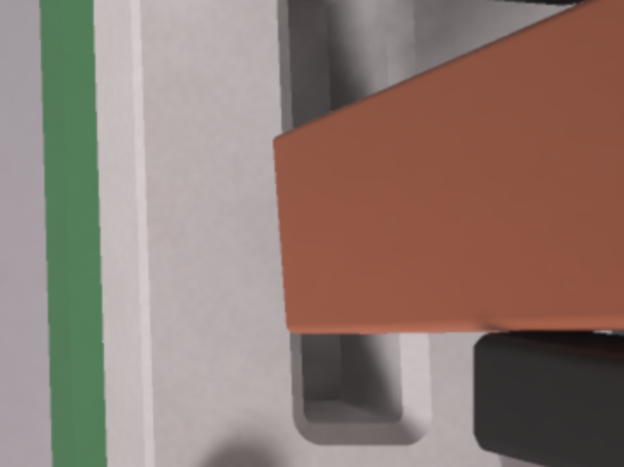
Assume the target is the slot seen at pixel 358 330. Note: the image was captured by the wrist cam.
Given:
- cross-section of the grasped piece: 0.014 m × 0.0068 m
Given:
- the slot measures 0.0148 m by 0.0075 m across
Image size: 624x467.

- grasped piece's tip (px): (325, 233)
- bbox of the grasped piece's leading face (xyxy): [269, 136, 382, 333]
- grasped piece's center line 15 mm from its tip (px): (458, 205)
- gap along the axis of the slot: 7 mm

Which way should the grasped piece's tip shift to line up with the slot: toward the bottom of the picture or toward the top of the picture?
down

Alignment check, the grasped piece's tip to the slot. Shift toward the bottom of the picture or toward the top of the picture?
down

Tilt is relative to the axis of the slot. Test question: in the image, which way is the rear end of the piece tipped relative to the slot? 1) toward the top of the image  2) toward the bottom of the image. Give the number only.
1

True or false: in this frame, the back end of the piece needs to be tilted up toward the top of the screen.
False

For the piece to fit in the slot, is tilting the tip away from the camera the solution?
Yes

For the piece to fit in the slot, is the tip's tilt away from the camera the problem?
No

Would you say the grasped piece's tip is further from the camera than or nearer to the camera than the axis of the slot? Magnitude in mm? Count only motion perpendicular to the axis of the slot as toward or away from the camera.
7 mm nearer

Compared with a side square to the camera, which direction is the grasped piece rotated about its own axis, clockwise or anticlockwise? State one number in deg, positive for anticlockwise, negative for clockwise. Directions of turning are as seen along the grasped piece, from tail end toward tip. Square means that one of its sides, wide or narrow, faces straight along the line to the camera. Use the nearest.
-12
